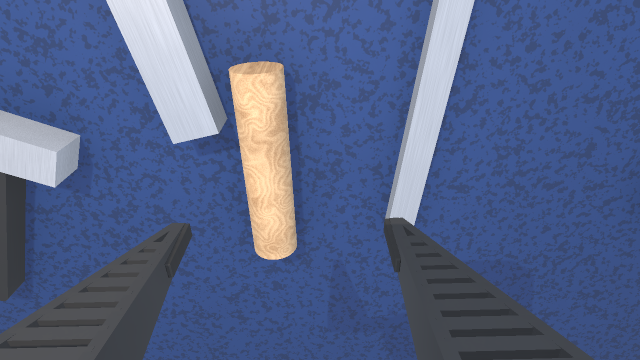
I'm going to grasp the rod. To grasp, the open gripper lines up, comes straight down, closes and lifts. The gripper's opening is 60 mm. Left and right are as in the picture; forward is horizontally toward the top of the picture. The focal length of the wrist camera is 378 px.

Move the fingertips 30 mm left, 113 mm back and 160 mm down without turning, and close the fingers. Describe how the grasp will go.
It's held firmly, and lifts cleanly.

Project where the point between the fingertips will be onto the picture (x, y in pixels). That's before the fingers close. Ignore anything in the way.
[269, 222]
